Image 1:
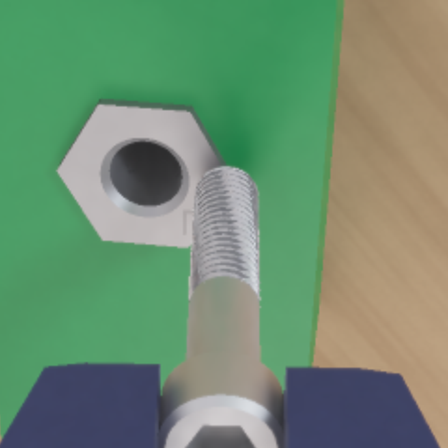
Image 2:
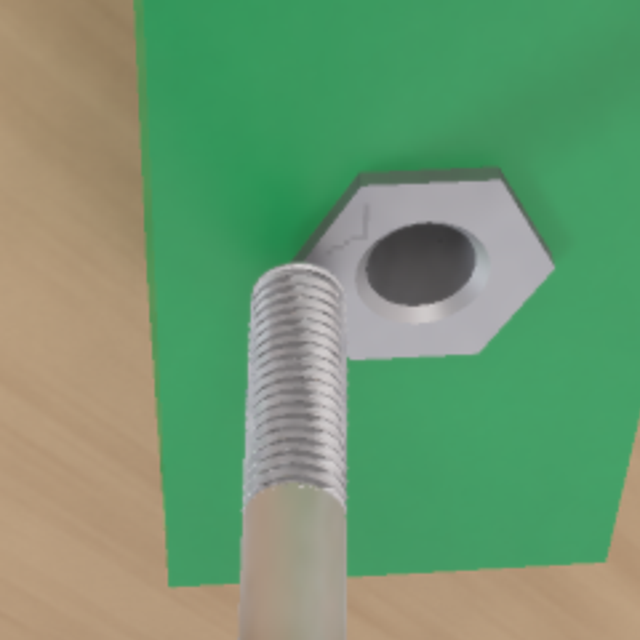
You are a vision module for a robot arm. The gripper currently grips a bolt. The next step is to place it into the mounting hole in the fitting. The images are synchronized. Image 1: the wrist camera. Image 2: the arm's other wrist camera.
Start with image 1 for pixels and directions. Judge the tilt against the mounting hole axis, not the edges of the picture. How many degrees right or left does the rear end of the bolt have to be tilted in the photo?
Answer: 6° left.
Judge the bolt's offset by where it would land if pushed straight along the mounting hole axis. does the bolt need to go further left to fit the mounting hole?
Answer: yes
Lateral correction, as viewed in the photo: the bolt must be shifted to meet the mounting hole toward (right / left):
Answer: Left
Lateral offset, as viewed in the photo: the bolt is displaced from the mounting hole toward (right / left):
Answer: Right
